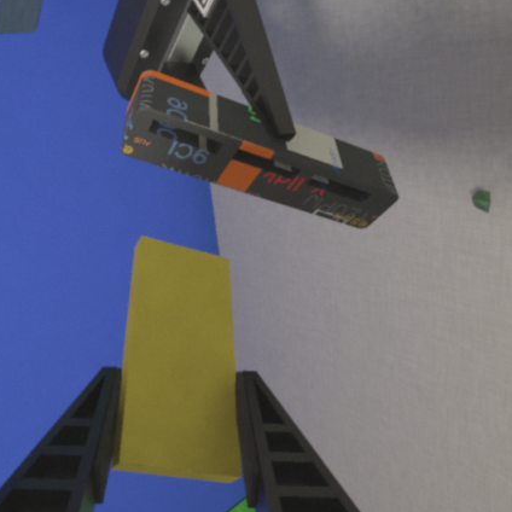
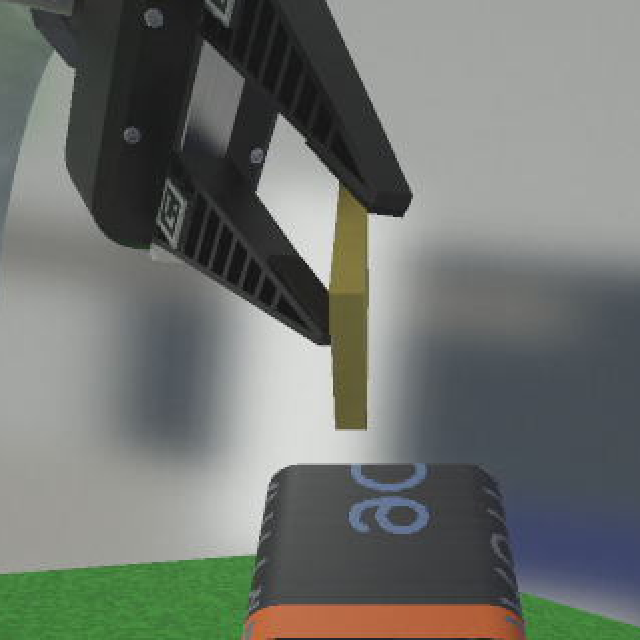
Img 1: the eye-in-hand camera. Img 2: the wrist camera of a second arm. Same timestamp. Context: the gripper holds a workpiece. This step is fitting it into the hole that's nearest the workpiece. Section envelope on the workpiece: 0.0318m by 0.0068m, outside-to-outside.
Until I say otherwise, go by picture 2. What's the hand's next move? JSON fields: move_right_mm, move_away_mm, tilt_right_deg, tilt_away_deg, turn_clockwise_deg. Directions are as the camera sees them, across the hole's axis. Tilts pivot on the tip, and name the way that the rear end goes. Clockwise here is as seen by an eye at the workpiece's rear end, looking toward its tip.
{"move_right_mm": 0.1, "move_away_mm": 0.0, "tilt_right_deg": 0, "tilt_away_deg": 0, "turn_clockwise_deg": 0}
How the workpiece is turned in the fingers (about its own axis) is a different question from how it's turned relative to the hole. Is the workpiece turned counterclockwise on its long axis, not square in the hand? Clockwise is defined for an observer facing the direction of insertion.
no
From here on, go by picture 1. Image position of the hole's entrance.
[186, 137]
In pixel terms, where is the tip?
[182, 252]
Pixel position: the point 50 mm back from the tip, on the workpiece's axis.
[179, 404]
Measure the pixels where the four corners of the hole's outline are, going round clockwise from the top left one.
[153, 119], [223, 143], [216, 154], [147, 131]
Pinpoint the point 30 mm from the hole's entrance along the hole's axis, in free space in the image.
[184, 189]
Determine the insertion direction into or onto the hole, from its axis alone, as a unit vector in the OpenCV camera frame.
[0.01, -0.73, 0.68]
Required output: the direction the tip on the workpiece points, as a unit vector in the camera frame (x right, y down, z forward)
[0.01, -0.73, 0.68]
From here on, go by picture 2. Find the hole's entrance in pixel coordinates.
[335, 590]
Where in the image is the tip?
[348, 366]
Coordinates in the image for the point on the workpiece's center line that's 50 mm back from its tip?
[354, 259]
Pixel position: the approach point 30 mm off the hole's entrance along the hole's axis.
[343, 458]
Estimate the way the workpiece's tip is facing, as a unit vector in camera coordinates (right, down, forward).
[0.01, 0.64, -0.77]
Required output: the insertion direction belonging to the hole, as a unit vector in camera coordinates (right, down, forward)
[0.00, 0.64, -0.77]
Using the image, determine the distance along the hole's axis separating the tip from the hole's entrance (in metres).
0.060 m
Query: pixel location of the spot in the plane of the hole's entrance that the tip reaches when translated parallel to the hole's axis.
[334, 590]
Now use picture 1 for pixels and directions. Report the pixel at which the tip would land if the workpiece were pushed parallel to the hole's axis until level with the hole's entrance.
[186, 137]
